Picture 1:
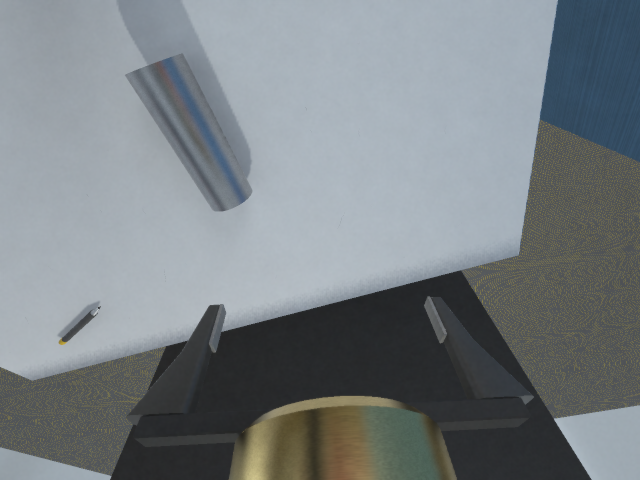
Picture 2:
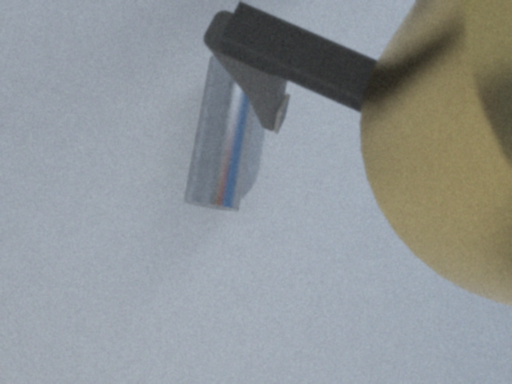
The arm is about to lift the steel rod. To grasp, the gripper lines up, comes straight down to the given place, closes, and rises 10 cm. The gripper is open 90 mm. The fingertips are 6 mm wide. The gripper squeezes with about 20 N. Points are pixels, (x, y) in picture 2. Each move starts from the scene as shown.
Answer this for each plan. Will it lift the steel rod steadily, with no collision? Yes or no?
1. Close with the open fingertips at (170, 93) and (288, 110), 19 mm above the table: No
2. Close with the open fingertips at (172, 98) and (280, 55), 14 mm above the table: No
